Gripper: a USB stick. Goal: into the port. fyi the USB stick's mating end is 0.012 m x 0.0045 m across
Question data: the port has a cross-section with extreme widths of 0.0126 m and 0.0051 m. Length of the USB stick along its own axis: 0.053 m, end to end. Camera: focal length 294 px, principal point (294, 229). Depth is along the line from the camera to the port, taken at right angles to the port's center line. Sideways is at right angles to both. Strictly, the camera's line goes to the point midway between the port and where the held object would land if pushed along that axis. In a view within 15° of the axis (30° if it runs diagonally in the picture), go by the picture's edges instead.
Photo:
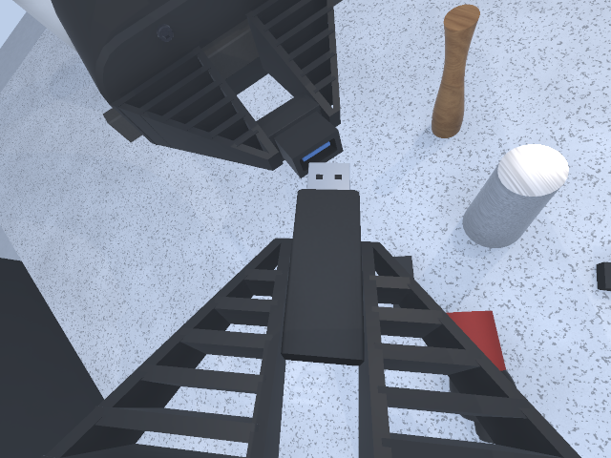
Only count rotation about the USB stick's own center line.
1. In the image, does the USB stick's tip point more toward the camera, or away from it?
Away
